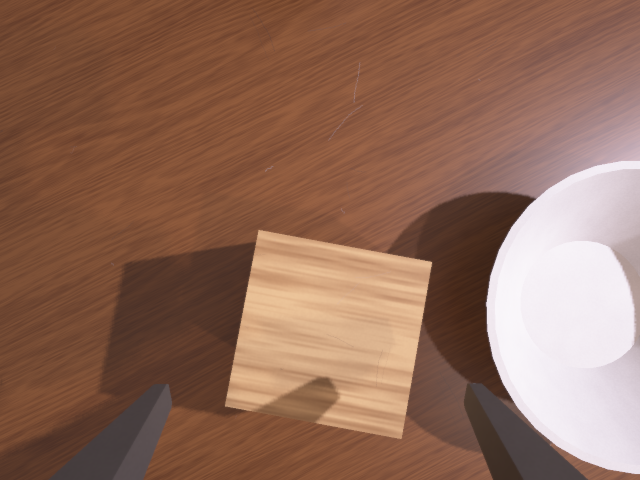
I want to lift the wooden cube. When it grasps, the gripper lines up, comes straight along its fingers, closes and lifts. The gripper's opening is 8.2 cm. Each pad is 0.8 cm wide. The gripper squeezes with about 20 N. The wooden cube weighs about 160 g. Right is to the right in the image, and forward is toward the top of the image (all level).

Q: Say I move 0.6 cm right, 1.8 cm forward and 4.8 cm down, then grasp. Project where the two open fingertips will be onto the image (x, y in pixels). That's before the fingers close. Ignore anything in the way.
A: (230, 304) and (433, 304)

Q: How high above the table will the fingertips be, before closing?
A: 4.6 cm

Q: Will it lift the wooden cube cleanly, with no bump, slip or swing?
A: Yes.
